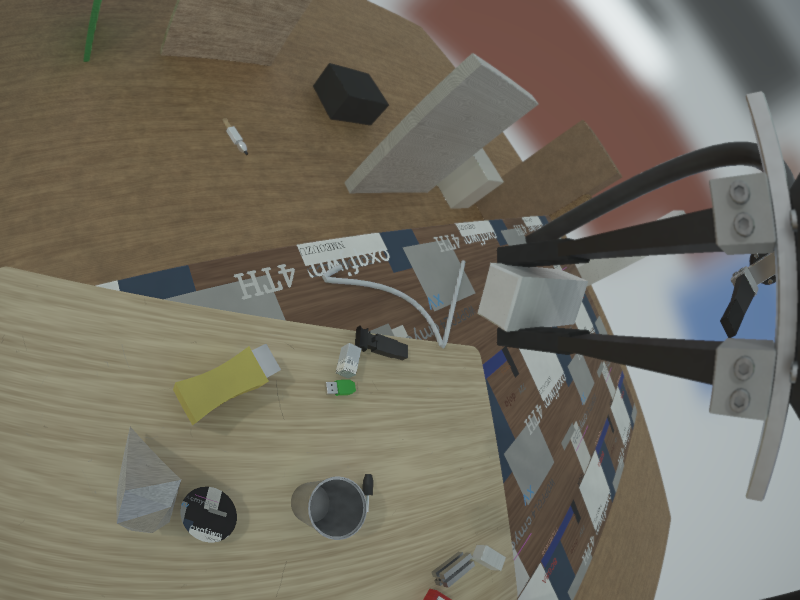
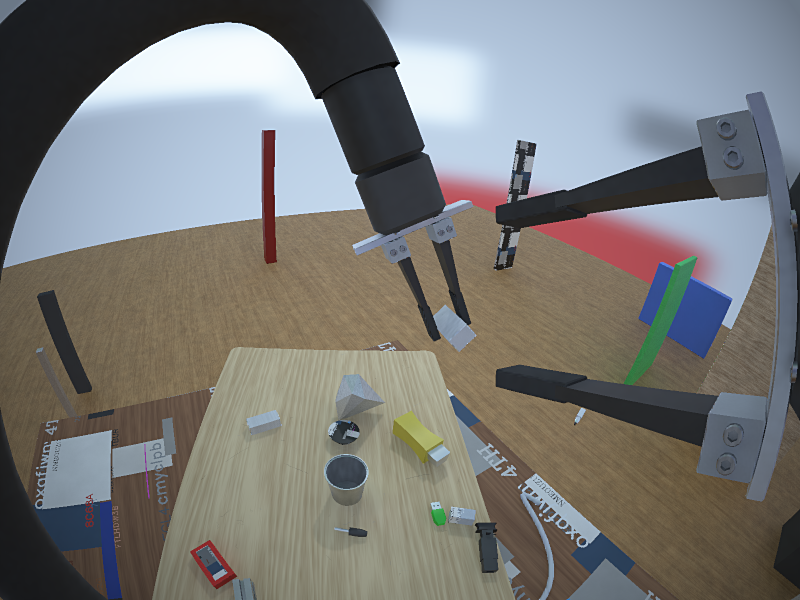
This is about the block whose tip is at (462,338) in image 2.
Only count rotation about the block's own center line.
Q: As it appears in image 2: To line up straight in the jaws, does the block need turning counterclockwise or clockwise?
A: clockwise
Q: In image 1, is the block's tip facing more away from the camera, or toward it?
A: away
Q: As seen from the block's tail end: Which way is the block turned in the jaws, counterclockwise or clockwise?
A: clockwise
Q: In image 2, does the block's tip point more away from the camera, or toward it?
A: toward
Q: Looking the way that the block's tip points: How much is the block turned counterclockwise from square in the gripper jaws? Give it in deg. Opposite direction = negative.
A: -21
